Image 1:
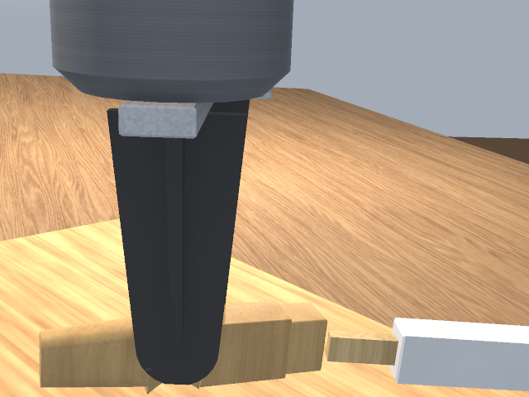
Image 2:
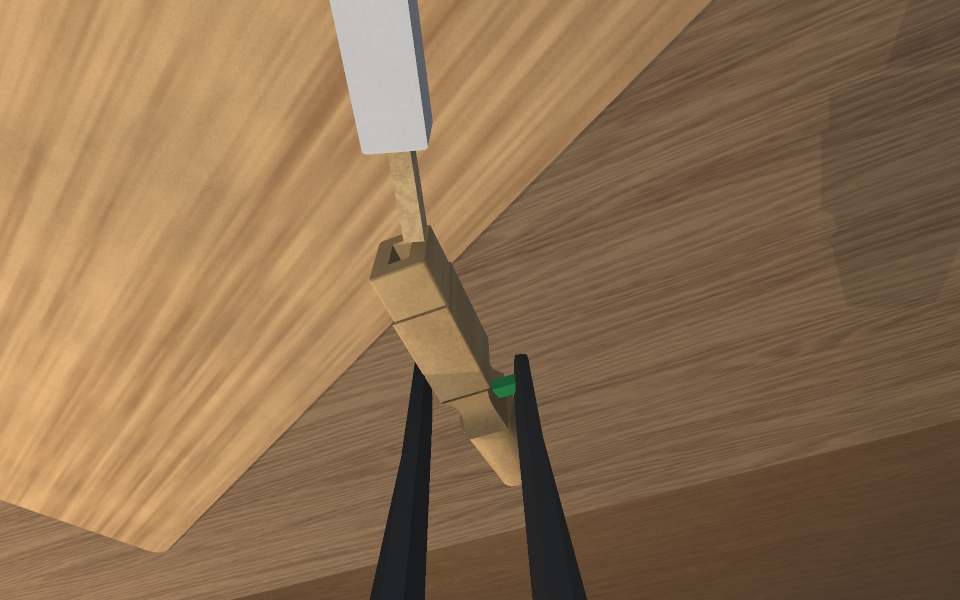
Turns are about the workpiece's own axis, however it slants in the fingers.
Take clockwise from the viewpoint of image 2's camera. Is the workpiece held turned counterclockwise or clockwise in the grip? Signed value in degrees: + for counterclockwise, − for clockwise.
-0.5
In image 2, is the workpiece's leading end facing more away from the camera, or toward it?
Toward
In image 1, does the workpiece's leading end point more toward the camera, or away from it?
Away
